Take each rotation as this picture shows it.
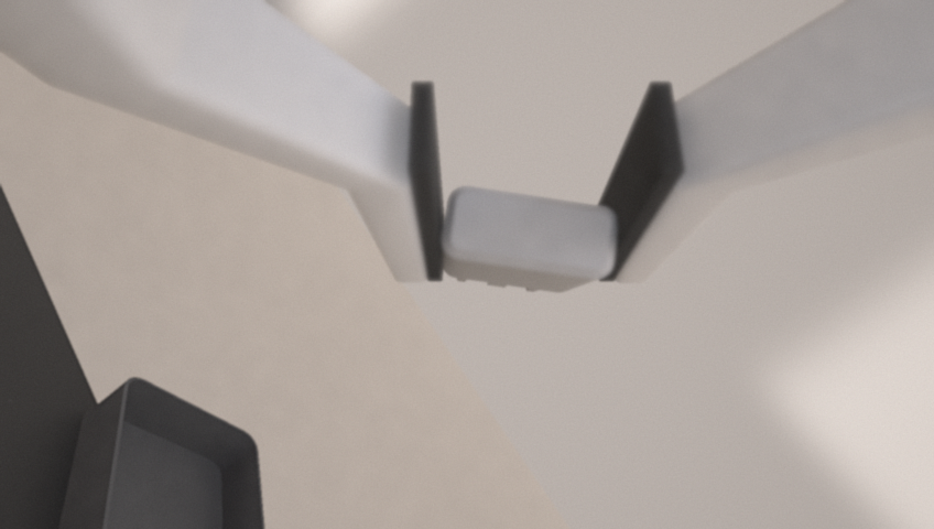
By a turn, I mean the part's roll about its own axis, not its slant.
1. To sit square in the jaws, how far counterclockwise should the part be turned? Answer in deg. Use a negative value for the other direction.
8
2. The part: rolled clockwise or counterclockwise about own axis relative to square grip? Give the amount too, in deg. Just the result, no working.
Clockwise, 8°
